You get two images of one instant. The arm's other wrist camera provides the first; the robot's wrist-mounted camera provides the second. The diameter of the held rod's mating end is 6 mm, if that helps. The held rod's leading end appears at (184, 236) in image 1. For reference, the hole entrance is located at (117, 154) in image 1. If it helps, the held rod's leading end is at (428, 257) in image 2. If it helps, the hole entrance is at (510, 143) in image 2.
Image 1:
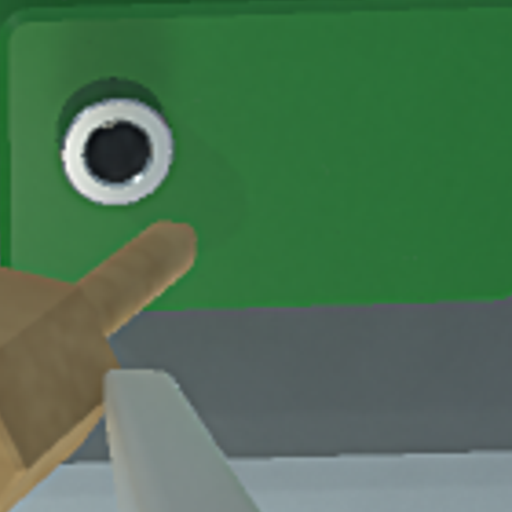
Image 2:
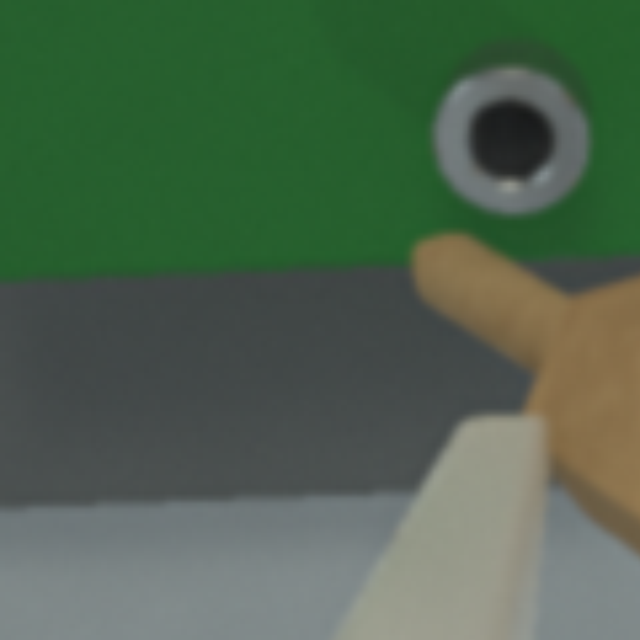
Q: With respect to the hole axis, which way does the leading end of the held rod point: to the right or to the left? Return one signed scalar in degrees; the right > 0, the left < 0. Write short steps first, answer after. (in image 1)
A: Leading end at (184, 236)
30 mm back along its center line: (37, 353)
If it were straight, that would be at (228, 370)
The difference has a component of 179.2 px to the left
At about 11.18 px/mm, that's 179.2 / 11.18 = 16.0 mm
Its rear end leans asin(16.0 / 30) = 32° that way, so its leading end points to the right
Answer: 32
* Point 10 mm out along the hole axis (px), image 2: (502, 186)
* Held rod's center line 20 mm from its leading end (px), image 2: (559, 340)
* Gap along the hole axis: 24.6 mm
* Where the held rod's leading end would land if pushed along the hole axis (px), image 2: (457, 144)
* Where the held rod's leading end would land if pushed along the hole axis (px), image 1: (156, 153)
